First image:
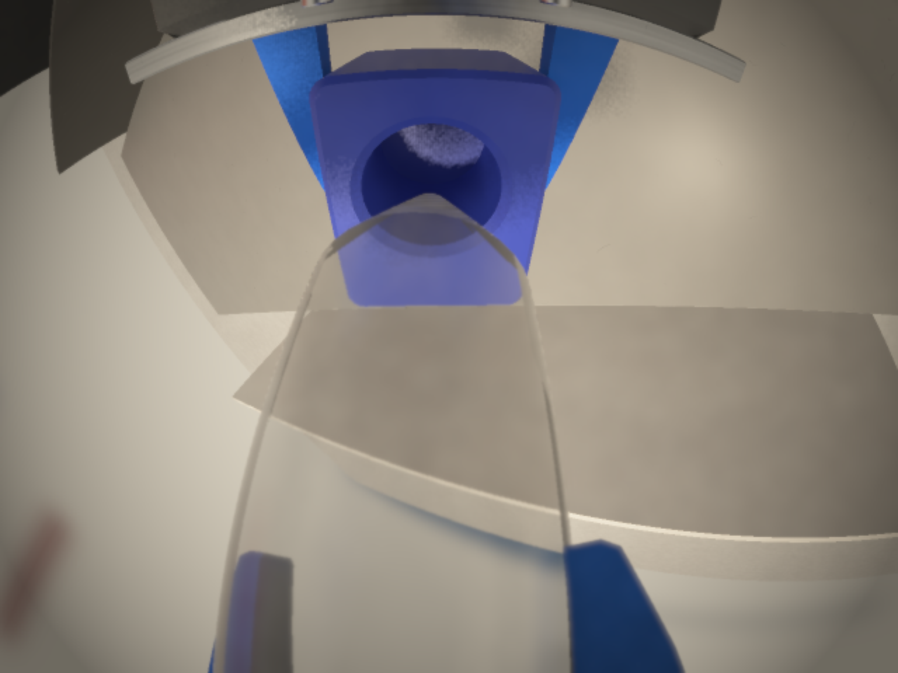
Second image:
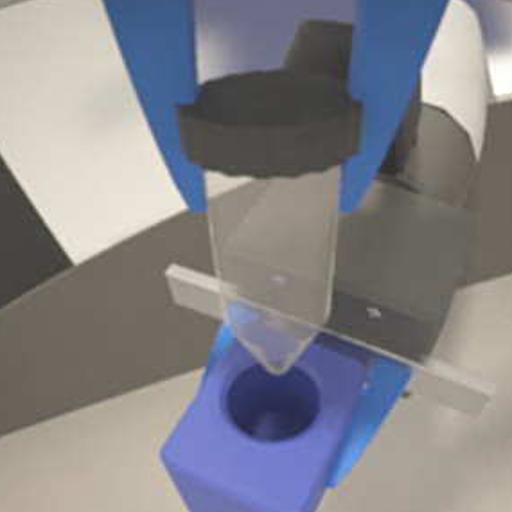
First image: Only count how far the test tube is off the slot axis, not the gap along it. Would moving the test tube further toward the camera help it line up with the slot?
No

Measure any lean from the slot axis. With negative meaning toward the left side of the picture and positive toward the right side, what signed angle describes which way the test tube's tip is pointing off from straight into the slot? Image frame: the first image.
+2.5°
